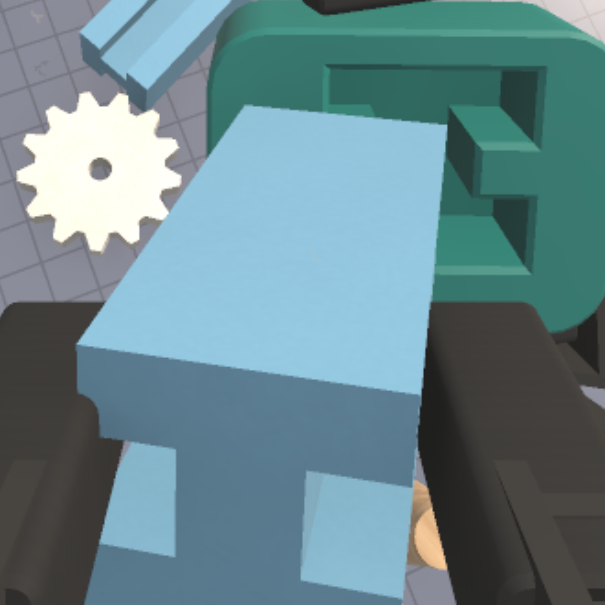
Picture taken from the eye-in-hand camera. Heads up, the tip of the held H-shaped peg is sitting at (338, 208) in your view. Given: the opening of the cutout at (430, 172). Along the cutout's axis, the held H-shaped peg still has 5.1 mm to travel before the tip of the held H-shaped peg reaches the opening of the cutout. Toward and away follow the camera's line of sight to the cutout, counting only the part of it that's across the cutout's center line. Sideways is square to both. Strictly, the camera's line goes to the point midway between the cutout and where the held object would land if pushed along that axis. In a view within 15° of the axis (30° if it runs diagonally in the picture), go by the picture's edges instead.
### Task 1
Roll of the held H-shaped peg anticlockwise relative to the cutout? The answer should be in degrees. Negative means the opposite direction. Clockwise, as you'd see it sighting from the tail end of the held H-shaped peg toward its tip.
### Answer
-2
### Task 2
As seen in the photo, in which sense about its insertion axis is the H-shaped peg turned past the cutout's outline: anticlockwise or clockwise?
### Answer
clockwise
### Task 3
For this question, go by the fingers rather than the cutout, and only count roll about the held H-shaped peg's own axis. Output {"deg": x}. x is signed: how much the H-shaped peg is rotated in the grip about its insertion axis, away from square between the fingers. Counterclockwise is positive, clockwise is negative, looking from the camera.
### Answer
{"deg": -2}
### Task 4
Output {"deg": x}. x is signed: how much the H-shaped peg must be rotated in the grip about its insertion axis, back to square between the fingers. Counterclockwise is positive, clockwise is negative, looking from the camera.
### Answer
{"deg": 2}
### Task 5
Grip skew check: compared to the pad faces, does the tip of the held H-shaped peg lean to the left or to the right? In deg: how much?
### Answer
right, 11°
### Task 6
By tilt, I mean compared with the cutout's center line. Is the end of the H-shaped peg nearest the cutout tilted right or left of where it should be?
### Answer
right
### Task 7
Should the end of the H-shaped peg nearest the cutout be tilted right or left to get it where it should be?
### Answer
left
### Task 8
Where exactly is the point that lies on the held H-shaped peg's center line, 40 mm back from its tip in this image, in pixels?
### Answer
(268, 424)
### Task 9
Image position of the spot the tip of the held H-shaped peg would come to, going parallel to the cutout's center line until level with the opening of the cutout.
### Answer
(335, 193)
